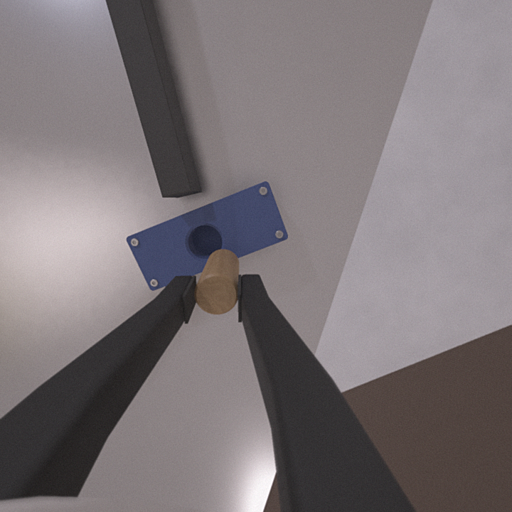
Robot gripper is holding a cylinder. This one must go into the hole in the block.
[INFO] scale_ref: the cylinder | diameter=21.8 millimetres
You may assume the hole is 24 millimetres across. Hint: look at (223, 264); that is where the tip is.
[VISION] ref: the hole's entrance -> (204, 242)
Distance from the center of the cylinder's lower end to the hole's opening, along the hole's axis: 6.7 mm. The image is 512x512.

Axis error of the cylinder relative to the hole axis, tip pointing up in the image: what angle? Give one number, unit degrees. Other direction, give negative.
2

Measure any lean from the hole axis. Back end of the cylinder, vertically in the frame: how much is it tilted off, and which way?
2°, down

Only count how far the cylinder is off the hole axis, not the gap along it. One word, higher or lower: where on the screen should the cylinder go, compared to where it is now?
higher
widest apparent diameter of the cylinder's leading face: 29 px
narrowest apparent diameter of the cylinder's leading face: 27 px
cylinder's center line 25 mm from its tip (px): (220, 275)
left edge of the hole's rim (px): (187, 242)
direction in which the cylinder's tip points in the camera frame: [-0.03, -0.24, 0.97]
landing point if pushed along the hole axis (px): (224, 262)
